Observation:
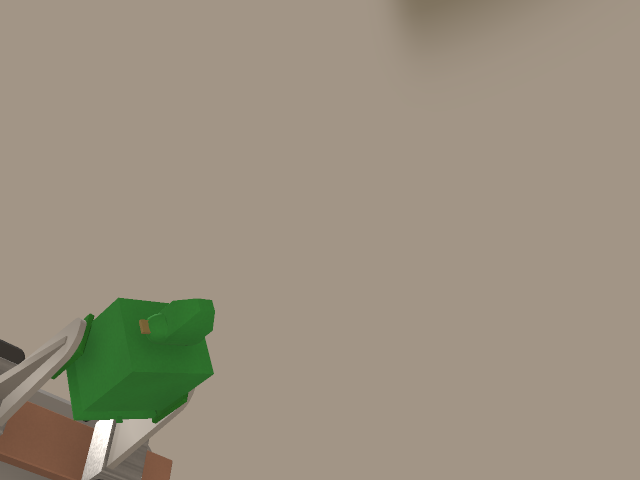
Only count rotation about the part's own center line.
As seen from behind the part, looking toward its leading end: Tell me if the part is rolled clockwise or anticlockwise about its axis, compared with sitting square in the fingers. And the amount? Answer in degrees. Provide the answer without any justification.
24° clockwise
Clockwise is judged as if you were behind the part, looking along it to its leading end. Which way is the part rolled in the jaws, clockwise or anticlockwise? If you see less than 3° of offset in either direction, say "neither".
Clockwise
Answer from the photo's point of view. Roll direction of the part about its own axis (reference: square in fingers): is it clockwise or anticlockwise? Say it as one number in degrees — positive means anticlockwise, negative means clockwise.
24
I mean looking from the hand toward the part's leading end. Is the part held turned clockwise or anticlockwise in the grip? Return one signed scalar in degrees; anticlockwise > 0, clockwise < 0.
-24
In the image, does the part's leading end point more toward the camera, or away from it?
Toward
